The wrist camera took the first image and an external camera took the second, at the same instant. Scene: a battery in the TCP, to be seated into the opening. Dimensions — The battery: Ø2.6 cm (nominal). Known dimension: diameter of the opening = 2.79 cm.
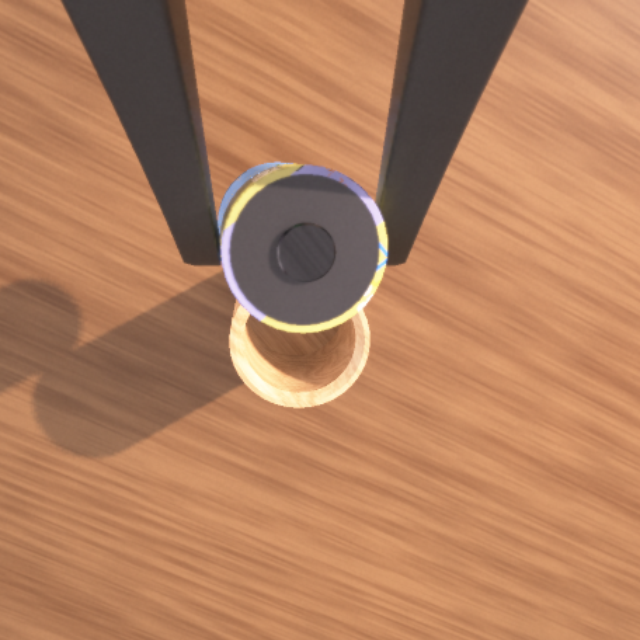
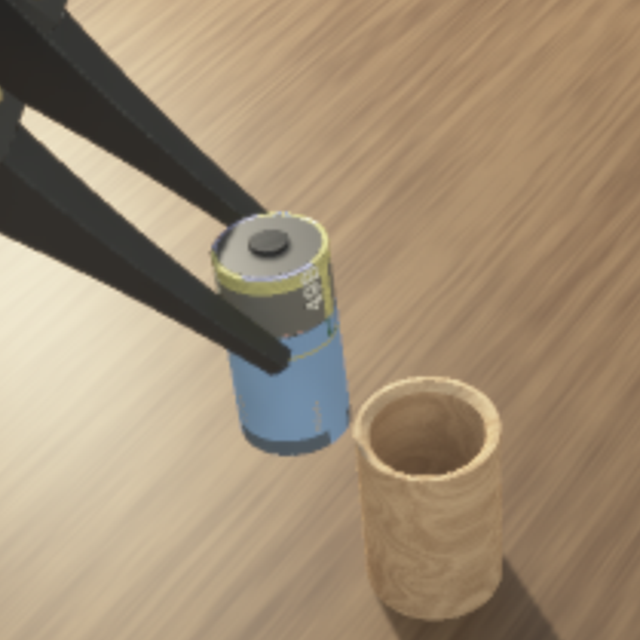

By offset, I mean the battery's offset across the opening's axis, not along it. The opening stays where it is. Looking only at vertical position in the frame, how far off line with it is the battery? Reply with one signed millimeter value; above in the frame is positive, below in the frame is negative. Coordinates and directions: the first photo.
+29.9 mm
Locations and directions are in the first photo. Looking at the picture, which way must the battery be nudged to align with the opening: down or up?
Down
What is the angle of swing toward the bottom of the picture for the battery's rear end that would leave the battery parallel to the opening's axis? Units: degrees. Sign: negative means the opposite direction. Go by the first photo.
2
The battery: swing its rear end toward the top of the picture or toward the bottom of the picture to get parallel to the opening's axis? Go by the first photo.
Down
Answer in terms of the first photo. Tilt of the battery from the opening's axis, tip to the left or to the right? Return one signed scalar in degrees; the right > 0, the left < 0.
-5
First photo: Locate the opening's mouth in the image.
[299, 342]
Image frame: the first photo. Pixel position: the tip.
[276, 222]
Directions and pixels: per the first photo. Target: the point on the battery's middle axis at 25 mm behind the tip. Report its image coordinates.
[288, 234]
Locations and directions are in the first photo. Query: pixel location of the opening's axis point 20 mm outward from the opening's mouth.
[303, 369]
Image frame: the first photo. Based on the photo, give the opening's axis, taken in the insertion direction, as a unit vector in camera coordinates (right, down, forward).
[-0.03, -0.31, 0.95]
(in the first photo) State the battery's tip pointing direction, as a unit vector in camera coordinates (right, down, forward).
[-0.11, -0.27, 0.96]
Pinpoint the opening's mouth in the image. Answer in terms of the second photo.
[426, 427]
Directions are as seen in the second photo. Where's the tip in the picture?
[295, 420]
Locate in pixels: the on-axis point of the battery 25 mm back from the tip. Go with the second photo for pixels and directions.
[283, 335]
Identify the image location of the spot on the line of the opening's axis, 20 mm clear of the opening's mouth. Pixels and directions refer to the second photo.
[423, 365]
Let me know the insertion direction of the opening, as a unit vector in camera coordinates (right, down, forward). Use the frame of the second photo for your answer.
[0.09, 0.76, 0.64]
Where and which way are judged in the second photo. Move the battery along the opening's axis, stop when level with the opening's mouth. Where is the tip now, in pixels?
[298, 439]
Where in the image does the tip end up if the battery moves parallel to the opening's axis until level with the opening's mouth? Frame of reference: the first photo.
[276, 219]
